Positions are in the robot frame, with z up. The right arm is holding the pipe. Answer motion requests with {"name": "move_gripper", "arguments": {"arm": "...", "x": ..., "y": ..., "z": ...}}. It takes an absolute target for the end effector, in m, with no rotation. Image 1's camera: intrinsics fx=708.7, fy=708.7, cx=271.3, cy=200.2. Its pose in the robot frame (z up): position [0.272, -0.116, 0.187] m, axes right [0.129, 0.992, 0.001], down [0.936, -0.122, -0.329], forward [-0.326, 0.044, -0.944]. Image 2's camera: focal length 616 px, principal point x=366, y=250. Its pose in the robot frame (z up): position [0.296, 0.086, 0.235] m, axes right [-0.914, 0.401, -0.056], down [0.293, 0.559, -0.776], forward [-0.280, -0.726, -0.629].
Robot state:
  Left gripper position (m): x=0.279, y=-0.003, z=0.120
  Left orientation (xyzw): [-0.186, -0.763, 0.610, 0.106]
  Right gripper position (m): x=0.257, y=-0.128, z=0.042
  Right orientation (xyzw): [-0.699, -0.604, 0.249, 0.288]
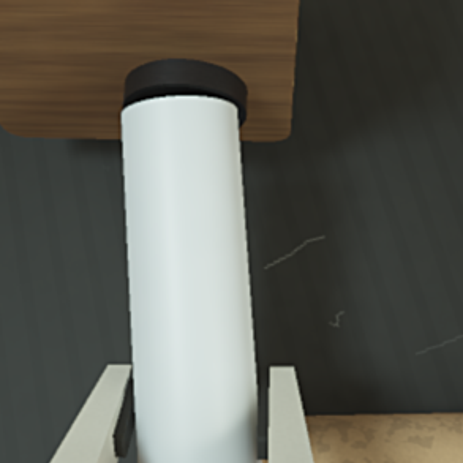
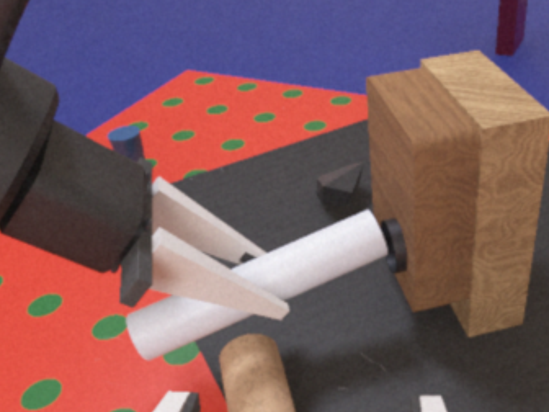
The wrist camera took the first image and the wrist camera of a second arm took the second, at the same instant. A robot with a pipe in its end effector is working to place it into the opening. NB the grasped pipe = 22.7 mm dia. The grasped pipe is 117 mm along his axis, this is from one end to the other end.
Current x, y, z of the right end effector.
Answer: x=0.257, y=-0.128, z=0.042

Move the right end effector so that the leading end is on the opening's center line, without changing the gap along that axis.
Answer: {"name": "move_gripper", "arguments": {"arm": "right", "x": 0.257, "y": -0.128, "z": 0.032}}
